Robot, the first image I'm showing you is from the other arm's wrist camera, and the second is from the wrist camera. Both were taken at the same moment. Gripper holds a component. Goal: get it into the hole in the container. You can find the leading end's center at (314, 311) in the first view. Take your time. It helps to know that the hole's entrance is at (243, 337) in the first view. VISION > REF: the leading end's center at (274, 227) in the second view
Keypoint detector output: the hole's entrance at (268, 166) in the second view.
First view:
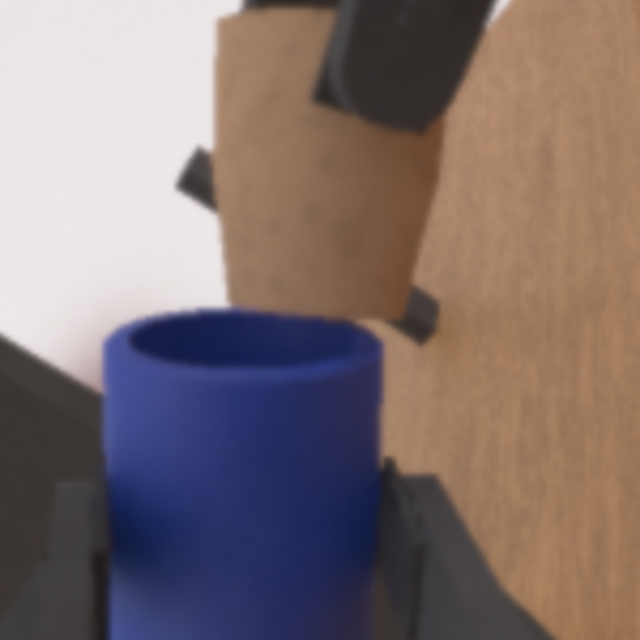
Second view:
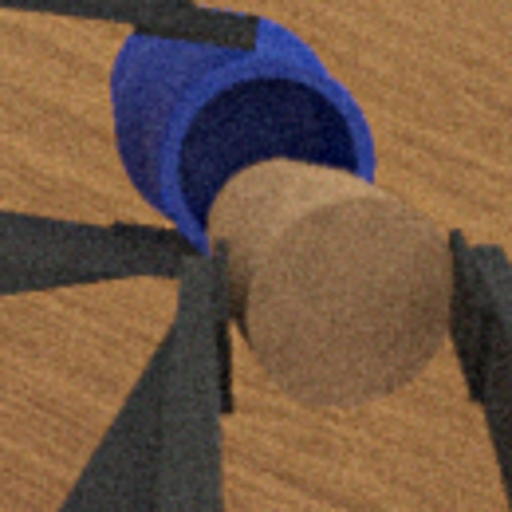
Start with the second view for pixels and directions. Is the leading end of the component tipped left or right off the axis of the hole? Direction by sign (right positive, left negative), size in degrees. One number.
-10
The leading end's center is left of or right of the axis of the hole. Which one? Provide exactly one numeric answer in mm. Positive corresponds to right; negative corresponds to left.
0.4
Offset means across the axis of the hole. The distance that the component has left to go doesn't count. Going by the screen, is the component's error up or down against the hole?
The error is down on the screen.
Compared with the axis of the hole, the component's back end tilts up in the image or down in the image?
Down
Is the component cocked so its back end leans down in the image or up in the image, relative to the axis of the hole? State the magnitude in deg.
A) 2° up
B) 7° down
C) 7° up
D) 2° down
B
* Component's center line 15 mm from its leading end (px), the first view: (327, 142)
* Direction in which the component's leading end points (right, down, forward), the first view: [-0.07, 0.98, 0.18]
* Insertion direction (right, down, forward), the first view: [0.01, 0.93, 0.36]
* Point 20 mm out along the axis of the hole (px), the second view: (297, 196)
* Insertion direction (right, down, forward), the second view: [-0.17, -0.22, 0.96]
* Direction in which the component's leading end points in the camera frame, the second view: [-0.33, -0.32, 0.89]
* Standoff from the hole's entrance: 1.9 mm
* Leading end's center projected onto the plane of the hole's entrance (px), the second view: (272, 224)
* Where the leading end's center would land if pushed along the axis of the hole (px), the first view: (314, 332)
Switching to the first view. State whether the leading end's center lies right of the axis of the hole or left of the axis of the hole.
Right
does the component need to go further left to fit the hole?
yes
